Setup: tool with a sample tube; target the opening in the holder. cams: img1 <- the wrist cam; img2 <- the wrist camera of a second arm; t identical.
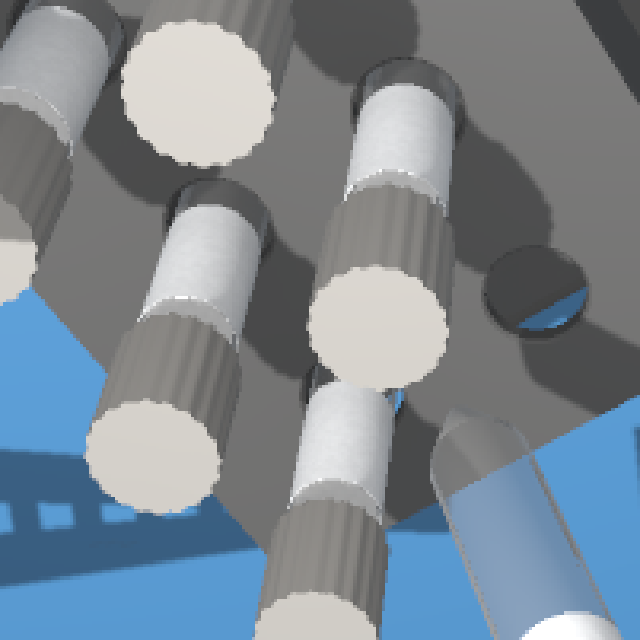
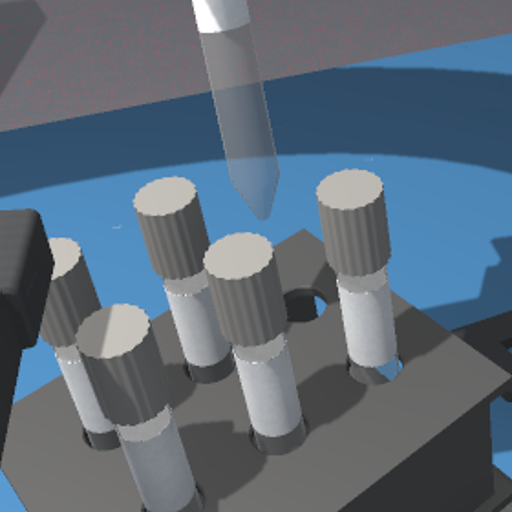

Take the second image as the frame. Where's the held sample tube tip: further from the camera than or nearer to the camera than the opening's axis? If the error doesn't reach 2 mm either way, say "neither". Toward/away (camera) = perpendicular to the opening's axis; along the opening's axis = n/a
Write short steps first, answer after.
The second image: tip at [263, 217], opening at [301, 303]
The first image: tip at [459, 416], opening at [536, 296]
Let g be the gap along the axis, d the offset away from the second image's camera, and s the offset to the right in the second image
s ≈ -3.5 mm
In the second image it looks 15.1 mm out along the axis: 0.73 g + 0.68 d + 0.01 s = 15.1
In the first image it looks -6.0 mm across the axis (right is positive): 1.0 d + 0.06 s = -6.0
Solving: g = 26.1 mm, d = -5.8 mm
=> Nearer
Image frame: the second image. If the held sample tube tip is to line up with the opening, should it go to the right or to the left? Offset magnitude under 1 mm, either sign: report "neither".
Right
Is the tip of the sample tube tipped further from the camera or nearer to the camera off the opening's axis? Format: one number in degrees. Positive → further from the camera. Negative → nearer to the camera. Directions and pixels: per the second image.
-15
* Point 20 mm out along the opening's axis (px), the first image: [534, 411]
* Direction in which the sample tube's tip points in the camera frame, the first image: [-0.26, -0.60, 0.76]
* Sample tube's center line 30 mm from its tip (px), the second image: [228, 44]
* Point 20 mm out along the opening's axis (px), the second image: [285, 220]
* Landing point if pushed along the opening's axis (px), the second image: [287, 328]
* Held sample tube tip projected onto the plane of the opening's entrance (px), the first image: [470, 264]
